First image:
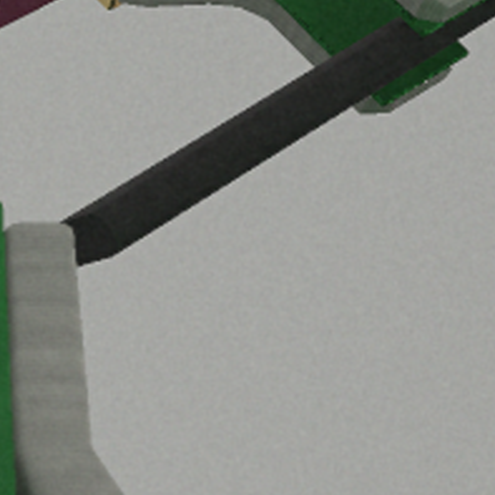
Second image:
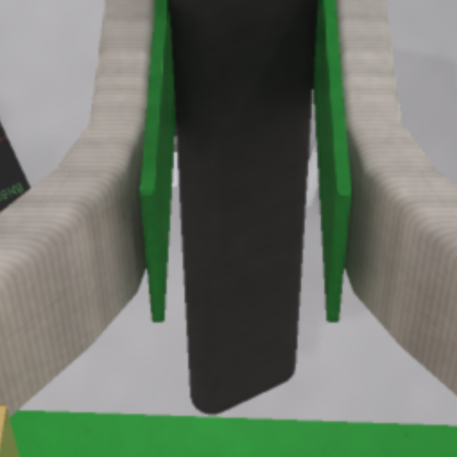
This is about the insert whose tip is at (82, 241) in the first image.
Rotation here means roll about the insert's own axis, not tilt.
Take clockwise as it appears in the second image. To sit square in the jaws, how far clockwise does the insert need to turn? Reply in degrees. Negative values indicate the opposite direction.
28

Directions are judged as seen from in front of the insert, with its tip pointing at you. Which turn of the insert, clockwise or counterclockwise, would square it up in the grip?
counterclockwise

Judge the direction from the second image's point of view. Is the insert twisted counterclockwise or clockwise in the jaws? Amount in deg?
counterclockwise, 28°

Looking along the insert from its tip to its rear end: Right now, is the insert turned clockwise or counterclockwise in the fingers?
clockwise
